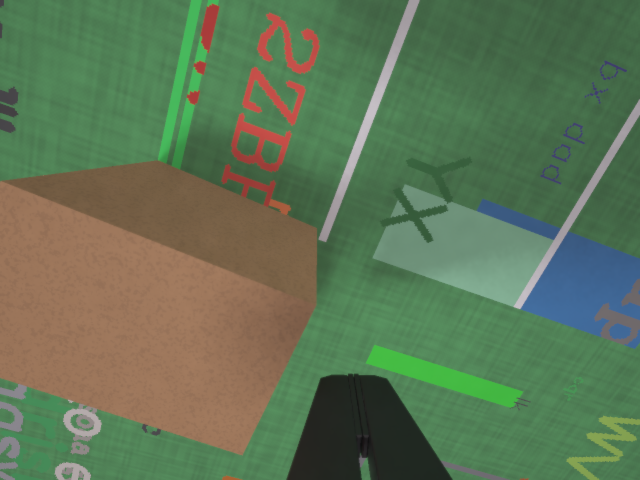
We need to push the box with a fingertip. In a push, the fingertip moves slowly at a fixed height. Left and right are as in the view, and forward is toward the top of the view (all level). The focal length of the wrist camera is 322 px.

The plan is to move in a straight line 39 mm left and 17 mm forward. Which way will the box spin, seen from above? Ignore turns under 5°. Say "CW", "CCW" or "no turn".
no turn

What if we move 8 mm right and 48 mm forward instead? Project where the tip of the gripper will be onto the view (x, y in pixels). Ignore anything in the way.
[394, 202]

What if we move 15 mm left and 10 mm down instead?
[298, 358]

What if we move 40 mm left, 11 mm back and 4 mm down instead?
[210, 405]
